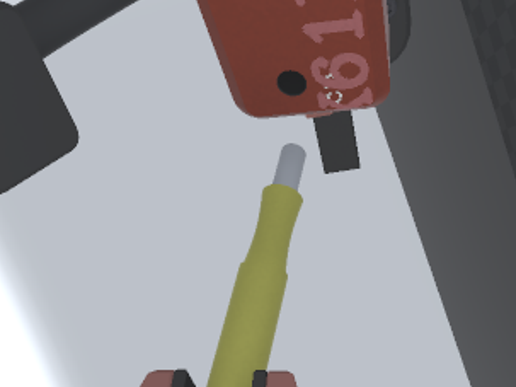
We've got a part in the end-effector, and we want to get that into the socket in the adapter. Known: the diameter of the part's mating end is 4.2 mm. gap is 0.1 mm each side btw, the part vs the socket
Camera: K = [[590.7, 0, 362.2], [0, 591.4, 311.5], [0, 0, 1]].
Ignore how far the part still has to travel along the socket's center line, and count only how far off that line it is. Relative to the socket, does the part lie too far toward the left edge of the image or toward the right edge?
It lies too far toward the right edge.
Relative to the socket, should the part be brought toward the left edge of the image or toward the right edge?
It should be brought toward the left edge.
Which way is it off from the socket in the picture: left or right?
Right
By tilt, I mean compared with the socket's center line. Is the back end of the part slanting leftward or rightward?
It slants leftward.
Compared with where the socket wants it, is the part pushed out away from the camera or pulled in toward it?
Pushed out
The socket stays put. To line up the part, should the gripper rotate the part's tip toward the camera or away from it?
Rotate the tip 8° away from the camera.
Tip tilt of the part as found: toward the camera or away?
As found, the tip is tilted 8° toward the camera.
